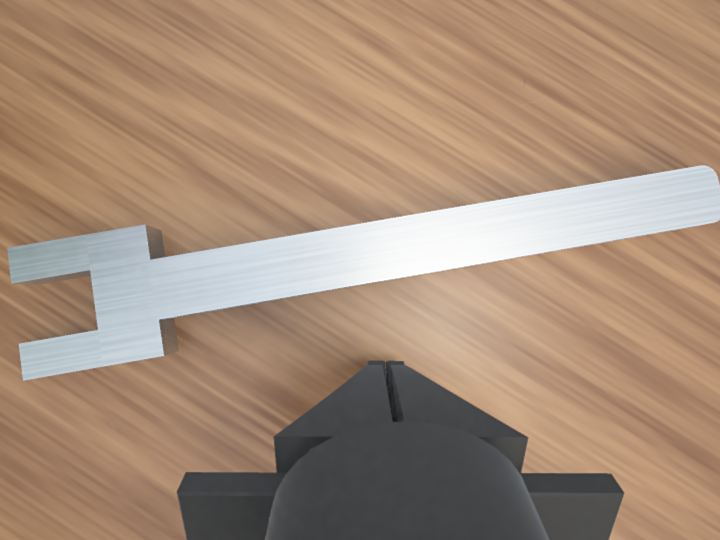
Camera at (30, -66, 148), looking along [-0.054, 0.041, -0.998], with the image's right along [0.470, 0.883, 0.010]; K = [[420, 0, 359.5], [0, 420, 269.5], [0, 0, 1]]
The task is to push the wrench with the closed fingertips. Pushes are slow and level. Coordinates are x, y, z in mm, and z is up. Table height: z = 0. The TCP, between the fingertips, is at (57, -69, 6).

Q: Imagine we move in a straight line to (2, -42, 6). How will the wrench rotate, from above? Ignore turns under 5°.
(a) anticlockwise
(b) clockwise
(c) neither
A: a

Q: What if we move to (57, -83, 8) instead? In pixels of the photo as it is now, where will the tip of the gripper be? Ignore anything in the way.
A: (347, 395)

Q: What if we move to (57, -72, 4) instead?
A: (376, 377)
